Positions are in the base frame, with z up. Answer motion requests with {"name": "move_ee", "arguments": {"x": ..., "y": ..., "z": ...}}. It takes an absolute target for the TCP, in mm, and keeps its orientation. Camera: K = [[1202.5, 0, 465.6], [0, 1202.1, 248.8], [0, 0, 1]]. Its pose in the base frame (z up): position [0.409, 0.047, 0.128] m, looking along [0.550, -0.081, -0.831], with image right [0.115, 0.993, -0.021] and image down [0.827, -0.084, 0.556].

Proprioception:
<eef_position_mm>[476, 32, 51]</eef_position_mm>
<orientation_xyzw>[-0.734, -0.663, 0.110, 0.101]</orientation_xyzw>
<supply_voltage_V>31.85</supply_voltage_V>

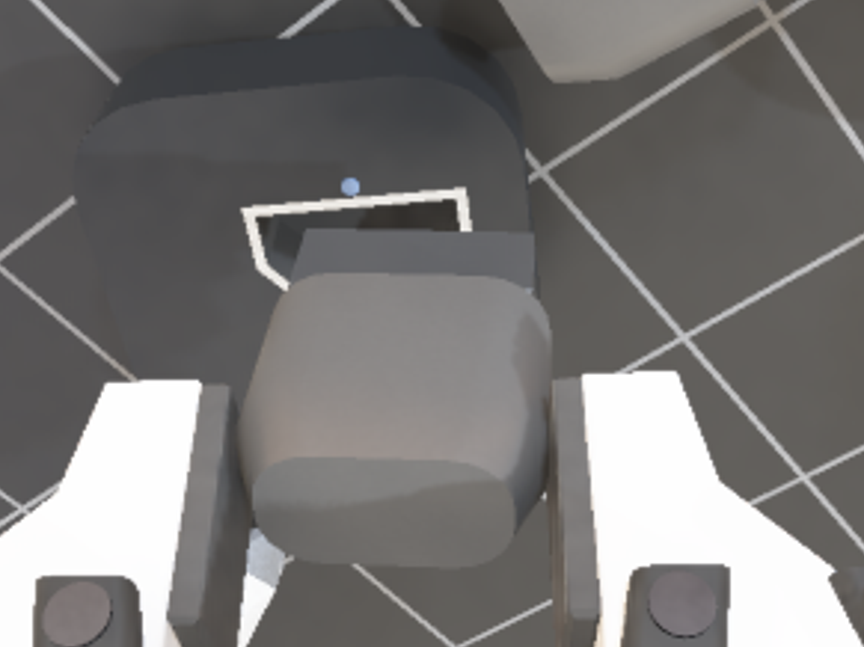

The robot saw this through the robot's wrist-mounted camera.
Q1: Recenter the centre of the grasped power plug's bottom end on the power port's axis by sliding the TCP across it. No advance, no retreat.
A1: {"name": "move_ee", "arguments": {"x": 483, "y": 23, "z": 51}}
